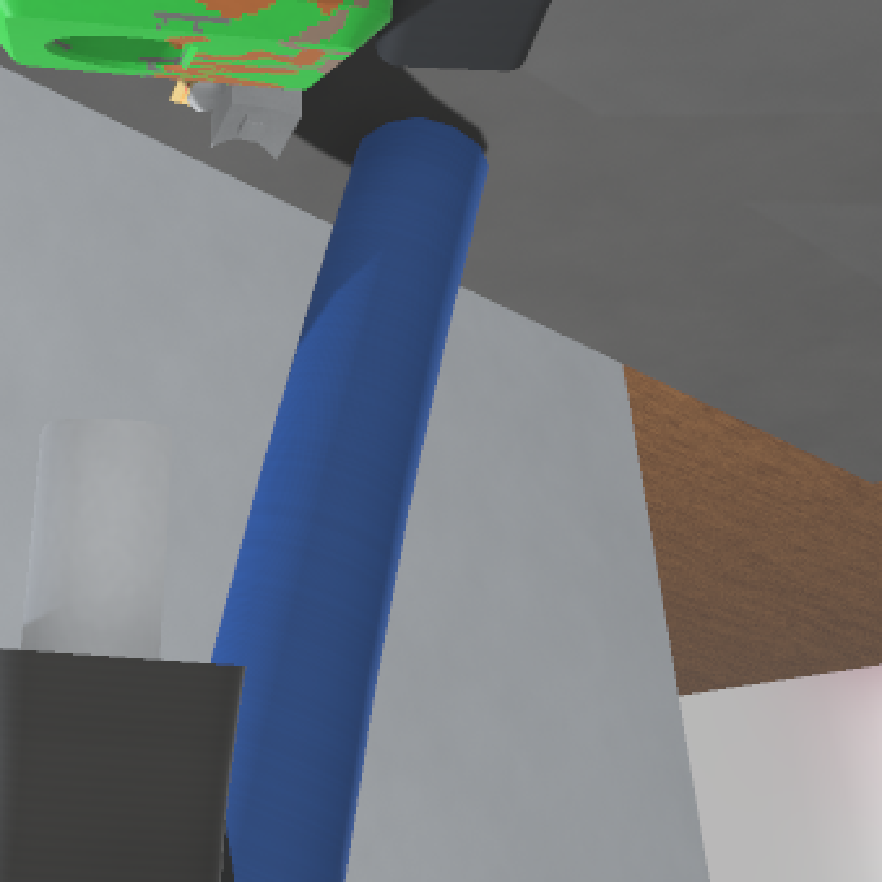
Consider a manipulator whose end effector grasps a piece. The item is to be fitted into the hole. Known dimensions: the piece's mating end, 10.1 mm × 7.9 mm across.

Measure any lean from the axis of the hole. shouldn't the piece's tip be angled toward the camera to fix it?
yes

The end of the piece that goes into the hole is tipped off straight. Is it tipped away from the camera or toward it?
away

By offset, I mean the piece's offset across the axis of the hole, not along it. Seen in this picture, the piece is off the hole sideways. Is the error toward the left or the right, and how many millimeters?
Toward the right, 1 mm

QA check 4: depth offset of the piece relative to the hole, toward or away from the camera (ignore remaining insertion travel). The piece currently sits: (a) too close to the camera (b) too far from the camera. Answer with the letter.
b
